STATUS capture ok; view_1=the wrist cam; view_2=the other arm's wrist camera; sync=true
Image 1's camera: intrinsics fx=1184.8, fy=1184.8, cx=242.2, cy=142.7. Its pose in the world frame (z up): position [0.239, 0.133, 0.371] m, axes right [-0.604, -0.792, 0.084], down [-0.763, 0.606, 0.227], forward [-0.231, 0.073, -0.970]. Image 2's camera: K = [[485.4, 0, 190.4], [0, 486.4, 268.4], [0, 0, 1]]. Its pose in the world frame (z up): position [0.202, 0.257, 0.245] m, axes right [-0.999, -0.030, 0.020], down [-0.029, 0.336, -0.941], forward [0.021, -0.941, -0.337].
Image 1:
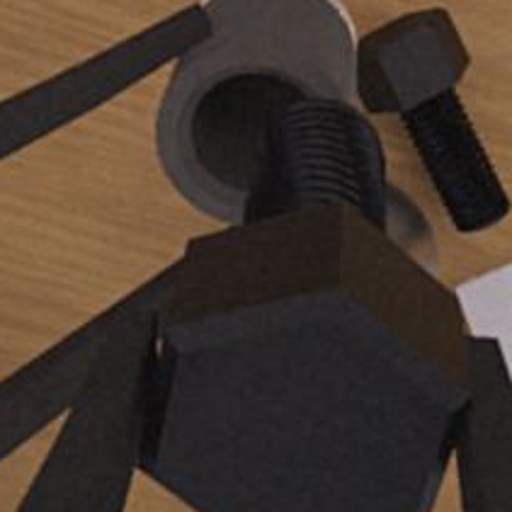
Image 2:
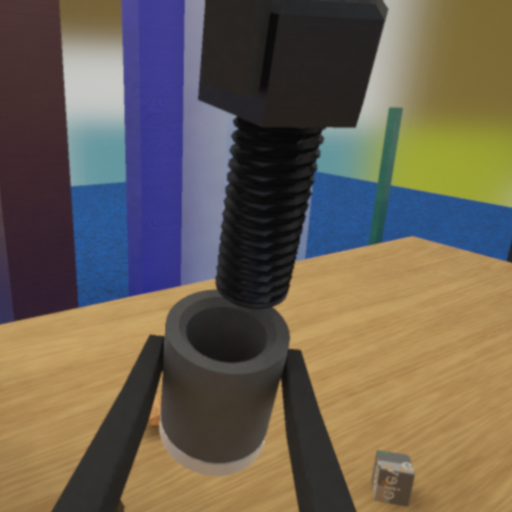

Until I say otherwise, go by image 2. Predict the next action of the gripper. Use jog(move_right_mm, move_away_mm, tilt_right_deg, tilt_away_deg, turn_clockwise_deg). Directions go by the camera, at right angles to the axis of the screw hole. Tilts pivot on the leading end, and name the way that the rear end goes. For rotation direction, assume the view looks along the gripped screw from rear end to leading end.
jog(-4.3, -9.6, 0, 0, 0)
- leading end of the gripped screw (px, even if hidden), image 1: [320, 155]
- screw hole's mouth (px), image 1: [255, 139]
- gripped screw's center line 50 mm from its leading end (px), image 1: [305, 343]
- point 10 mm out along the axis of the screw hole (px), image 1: [249, 167]
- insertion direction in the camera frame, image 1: [0.09, -0.42, 0.90]
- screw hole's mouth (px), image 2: [227, 327]
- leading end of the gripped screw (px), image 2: [251, 287]
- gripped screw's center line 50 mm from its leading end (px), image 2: [284, 92]
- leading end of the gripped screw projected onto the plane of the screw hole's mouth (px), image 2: [247, 307]
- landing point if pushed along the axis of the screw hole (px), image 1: [321, 136]
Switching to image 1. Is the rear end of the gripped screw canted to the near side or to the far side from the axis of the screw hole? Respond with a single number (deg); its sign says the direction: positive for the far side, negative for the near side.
0
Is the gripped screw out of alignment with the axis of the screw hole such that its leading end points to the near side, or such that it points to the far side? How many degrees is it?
0°
